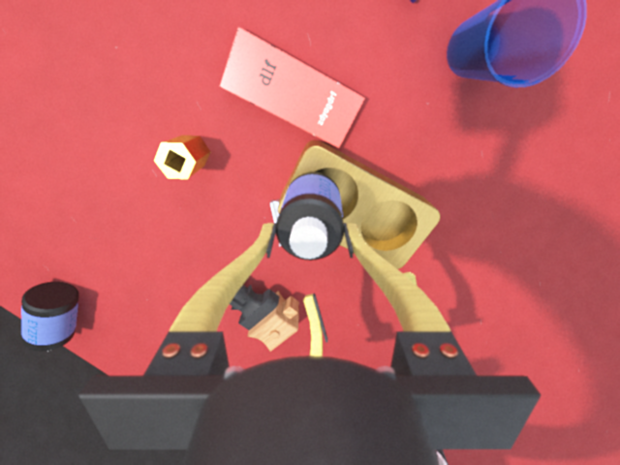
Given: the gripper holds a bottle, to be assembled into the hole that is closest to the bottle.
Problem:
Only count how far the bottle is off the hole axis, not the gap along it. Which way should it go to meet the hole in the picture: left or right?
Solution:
Right
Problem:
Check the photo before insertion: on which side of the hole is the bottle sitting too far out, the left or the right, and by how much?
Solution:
The left, 12.2 mm
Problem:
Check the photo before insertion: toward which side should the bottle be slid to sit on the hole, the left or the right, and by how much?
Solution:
The right, 12.2 mm
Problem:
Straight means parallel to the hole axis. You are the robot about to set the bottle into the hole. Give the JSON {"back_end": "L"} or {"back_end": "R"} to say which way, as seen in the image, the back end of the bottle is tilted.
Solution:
{"back_end": "L"}
